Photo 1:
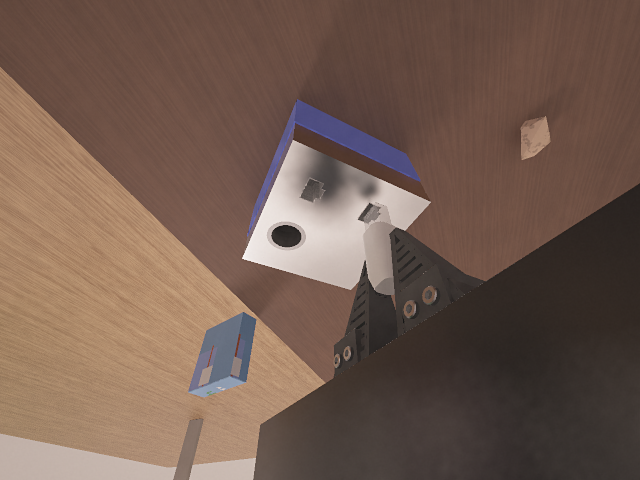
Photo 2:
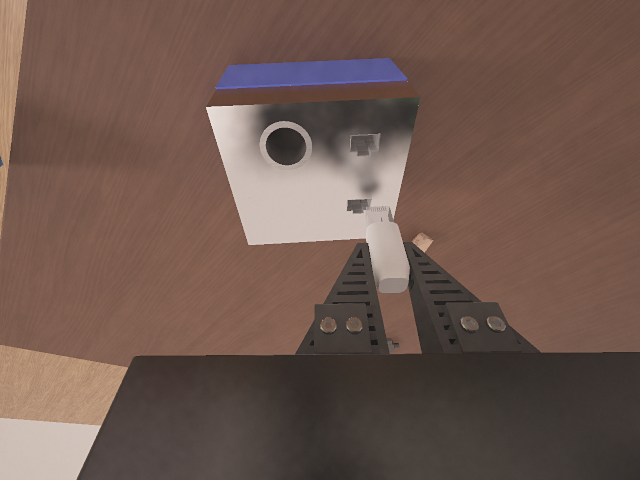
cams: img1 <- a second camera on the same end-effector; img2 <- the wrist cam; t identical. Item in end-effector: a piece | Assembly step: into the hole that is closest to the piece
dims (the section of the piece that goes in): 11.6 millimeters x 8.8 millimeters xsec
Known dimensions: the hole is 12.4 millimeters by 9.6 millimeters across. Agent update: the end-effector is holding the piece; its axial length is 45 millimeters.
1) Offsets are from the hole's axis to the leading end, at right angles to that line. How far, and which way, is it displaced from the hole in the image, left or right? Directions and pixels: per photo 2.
8.1 mm right

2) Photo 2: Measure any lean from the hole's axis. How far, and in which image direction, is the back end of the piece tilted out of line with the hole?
3.2° to the left

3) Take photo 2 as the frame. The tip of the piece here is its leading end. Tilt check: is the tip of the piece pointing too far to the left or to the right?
right

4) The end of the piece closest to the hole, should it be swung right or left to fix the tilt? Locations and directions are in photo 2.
It should be swung left.
